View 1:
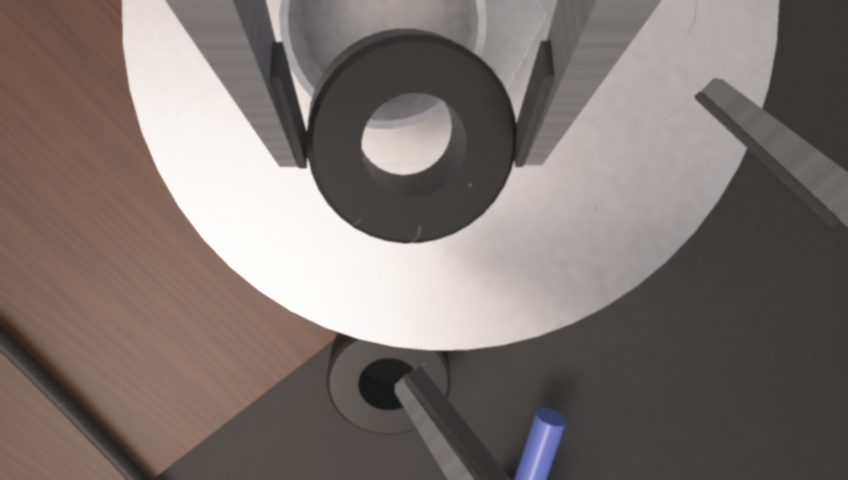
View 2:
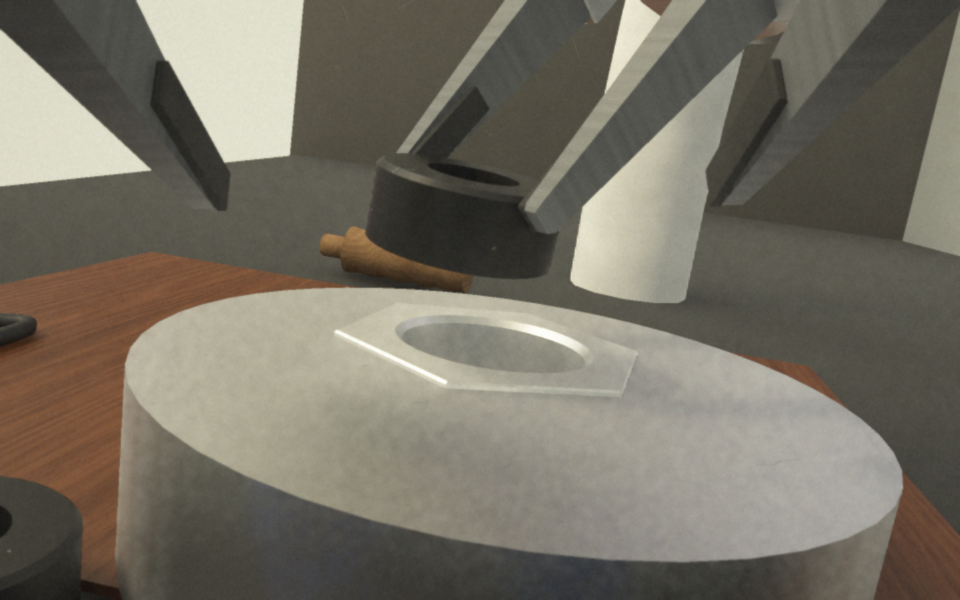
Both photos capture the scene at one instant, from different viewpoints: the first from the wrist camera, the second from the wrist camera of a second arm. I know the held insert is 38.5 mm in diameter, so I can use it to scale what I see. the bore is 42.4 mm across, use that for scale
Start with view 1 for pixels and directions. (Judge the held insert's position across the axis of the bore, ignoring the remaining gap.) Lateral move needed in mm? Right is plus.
-4.4 mm
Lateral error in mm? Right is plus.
4.4 mm
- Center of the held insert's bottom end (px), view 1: [404, 128]
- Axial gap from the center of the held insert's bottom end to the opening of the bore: 22.3 mm
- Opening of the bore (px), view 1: [383, 26]
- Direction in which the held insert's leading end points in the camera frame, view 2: [-0.20, 0.94, 0.28]
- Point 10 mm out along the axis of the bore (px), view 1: [382, 29]
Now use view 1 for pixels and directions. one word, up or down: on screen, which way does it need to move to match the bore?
up
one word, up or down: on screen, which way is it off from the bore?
down
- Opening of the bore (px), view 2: [494, 341]
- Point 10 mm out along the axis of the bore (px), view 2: [500, 298]
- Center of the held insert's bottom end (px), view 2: [458, 248]
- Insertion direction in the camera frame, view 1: [-0.03, -0.36, 0.93]
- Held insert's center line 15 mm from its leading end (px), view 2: [473, 176]
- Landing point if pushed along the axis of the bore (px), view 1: [404, 108]
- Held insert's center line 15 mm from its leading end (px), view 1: [414, 145]
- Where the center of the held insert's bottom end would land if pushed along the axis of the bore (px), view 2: [444, 352]
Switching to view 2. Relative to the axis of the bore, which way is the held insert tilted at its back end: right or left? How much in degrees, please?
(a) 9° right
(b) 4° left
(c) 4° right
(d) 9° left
c
